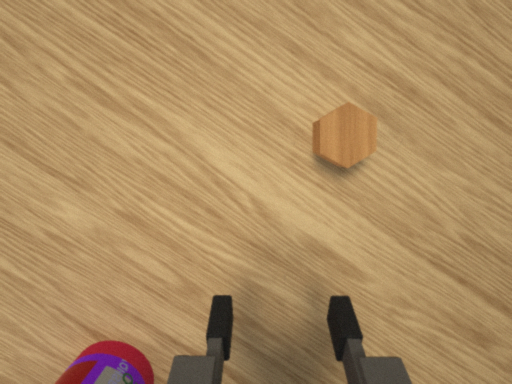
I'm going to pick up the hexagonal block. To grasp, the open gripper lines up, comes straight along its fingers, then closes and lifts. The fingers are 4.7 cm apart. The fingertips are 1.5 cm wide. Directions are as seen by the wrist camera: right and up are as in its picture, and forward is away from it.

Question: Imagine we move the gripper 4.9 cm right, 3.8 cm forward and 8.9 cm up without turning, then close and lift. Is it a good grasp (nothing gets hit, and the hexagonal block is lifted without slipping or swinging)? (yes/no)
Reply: yes

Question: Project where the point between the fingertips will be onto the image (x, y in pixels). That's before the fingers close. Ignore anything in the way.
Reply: [353, 140]
